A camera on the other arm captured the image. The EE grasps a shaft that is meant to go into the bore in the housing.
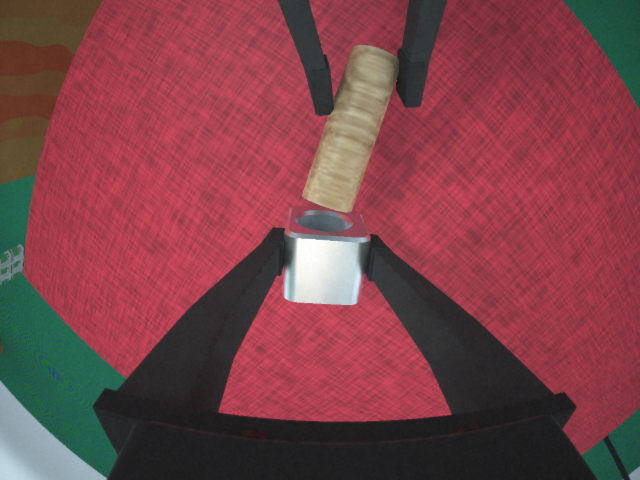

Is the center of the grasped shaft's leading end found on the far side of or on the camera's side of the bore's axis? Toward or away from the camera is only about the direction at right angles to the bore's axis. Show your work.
Tip at (326, 203), bore at (323, 219)
Gap along the axis ≈ 11.2 mm
Pushed straight in, it lands at (324, 225)
Its miss has a component of 5.3 px towards the camera
Scale that way ≈ 0.72 px/mm
Offset = 5.3 / 0.72 = 7.4 mm
Answer: Camera's side
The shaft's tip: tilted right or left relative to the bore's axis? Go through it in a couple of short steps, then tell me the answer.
Tip at (326, 203)
50 mm back along its center line: (360, 103)
If it were straight, that would be at (336, 96)
The difference has a component of 24.8 px right
At about 2.22 px/mm, that's 24.8 / 2.22 = 11.2 mm
Its back end leans asin(11.2 / 50) = 13° that way, so its tip points left
Answer: Left
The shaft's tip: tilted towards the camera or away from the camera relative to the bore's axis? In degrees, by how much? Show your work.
If it were straight, the shaft would be seen about 72° from end-on
It's seen about 82° from end-on
Its back end leans 82 - 72 = 10° away from the camera, so its tip points towards the camera
Answer: Towards, 10 degrees
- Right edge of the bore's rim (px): (349, 222)
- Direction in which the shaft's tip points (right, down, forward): [-0.31, 0.92, 0.25]
